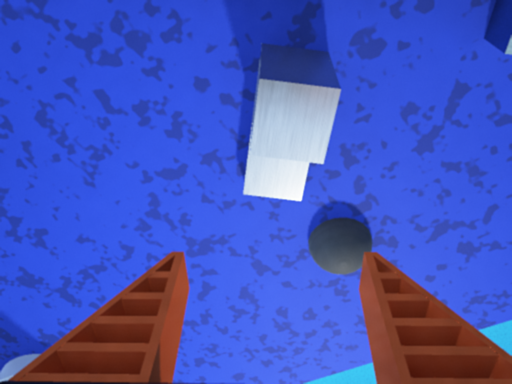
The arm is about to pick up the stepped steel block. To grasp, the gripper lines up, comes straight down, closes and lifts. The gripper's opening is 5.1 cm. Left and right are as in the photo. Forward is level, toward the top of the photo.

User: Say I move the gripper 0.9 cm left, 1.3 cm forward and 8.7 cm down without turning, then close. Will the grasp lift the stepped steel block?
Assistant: No.

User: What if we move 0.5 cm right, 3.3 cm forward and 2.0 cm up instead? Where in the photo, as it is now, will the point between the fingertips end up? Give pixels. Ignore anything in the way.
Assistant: (298, 225)

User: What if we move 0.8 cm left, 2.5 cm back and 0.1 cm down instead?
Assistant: (246, 324)

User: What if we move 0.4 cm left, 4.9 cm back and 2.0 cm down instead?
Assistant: (260, 324)

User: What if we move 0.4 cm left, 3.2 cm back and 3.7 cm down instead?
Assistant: (260, 262)

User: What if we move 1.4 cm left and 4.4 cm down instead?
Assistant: (235, 186)

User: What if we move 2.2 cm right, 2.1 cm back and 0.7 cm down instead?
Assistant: (340, 304)
